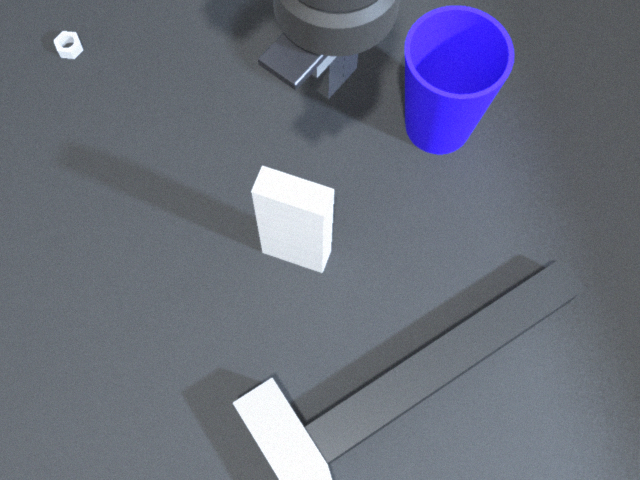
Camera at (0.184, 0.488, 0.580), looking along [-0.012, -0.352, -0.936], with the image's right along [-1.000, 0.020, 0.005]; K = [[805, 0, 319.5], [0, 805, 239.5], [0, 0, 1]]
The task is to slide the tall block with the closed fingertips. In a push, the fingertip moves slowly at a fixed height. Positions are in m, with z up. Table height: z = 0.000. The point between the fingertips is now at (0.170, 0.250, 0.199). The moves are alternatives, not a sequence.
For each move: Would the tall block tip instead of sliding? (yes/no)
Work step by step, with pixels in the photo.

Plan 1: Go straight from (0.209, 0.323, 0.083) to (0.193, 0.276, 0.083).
Center of mass: (294, 224)
Path: (272, 271) to (296, 204)
The push is 0.083 m up, and the edge of the base is 0.010 m past the center of mass.
Tipping takes table friction over about 0.1, and most tables have more.
Answer: yes

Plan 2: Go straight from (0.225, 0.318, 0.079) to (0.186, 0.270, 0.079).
Center of mass: (294, 224)
Path: (247, 266) to (306, 198)
The push is 0.079 m up, and the edge of the base is 0.011 m past the center of mass.
Tipping takes table friction over about 0.1, and most tables have more.
Answer: yes
